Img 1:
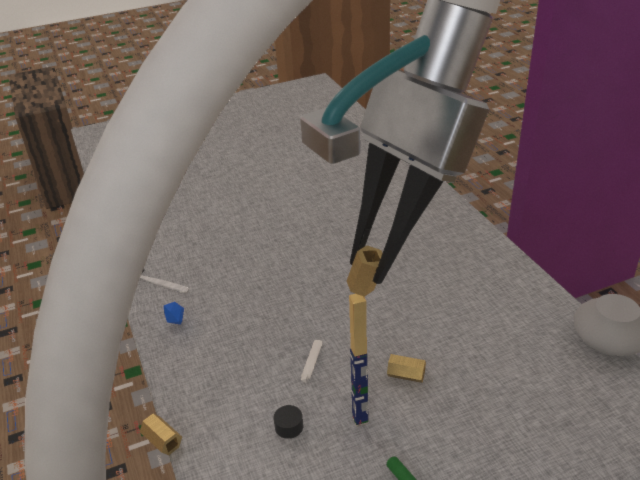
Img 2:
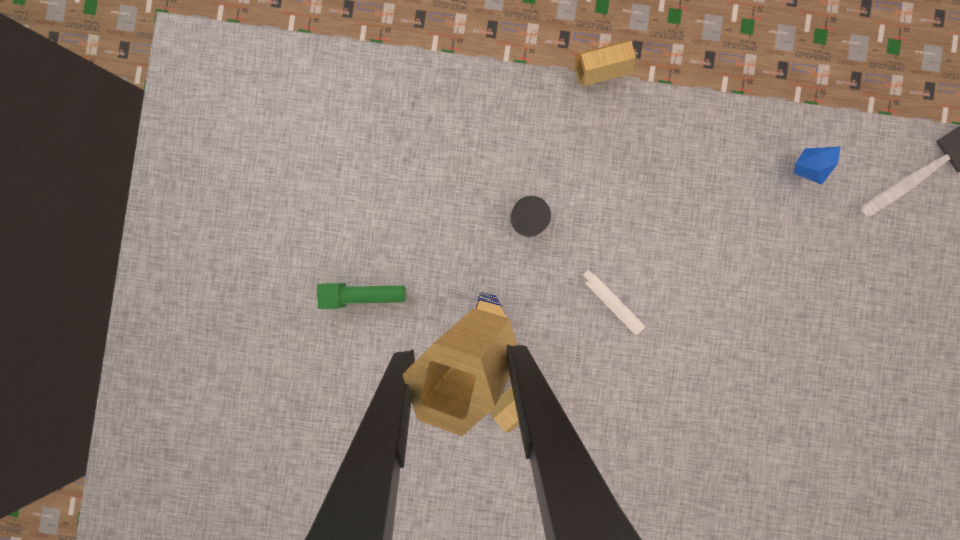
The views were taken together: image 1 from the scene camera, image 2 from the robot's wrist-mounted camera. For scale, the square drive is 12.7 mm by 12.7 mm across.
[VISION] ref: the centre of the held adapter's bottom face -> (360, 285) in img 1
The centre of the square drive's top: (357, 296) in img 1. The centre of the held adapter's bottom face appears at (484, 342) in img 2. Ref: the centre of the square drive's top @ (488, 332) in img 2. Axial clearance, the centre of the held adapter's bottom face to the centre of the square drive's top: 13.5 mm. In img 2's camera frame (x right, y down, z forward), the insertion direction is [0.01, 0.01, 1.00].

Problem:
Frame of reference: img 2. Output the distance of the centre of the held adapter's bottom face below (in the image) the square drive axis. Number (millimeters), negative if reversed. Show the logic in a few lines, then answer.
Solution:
Leading end at (484, 342), square drive at (488, 332)
Gap along the axis ≈ 13.5 mm
Pushed straight on, it lands at (484, 336)
Its miss has a component of 4.7 px down in the image
Scale that way ≈ 2.61 px/mm
Offset = 4.7 / 2.61 = 1.8 mm
Answer: 1.8
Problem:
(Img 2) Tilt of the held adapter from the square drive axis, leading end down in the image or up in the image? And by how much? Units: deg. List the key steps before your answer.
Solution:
Leading end at (484, 342)
30 mm back along its center line: (458, 376)
If it were straight, that would be at (484, 360)
The difference has a component of 17.1 px down in the image
At about 3.58 px/mm, that's 17.1 / 3.58 = 4.8 mm
Its tail end leans asin(4.8 / 30) = 9° that way, so its leading end points up in the image
Answer: Up, 9°
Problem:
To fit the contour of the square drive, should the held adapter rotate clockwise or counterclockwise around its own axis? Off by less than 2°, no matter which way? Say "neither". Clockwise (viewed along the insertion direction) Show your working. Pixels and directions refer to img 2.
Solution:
Across its leading end, its midline runs from (452, 332) to (518, 353)
Matched to the square drive, that would run from (452, 332) to (517, 353)
So it's rolled about 1° counterclockwise
Answer: neither
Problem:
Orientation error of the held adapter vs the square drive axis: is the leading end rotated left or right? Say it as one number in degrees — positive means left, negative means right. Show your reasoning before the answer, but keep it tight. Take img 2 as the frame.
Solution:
Leading end at (484, 342)
30 mm back along its center line: (458, 376)
If it were straight, that would be at (484, 360)
The difference has a component of 26.8 px left
At about 3.57 px/mm, that's 26.8 / 3.57 = 7.5 mm
Its tail end leans asin(7.5 / 30) = 14° that way, so its leading end points right
Answer: -14
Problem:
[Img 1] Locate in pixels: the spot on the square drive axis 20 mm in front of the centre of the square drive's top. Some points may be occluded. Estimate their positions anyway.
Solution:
(357, 279)
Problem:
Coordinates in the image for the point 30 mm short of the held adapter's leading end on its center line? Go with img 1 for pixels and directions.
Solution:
(369, 263)
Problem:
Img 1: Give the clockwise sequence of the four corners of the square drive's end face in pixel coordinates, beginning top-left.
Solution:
(350, 294), (361, 291), (365, 299), (353, 301)
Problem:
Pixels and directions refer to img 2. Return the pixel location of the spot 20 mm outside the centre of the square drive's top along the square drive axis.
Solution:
(489, 340)
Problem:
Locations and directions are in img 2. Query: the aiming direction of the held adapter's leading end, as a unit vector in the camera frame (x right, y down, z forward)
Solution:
[0.26, -0.15, 0.95]
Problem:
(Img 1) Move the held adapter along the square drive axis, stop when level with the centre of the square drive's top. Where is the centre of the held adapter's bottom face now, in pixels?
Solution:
(360, 297)
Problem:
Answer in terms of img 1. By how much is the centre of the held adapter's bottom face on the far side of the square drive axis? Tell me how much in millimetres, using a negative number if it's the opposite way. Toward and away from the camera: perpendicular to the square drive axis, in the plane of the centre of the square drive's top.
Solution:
-0.5
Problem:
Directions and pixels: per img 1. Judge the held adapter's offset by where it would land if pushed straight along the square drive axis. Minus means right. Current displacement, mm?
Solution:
-2.4 mm
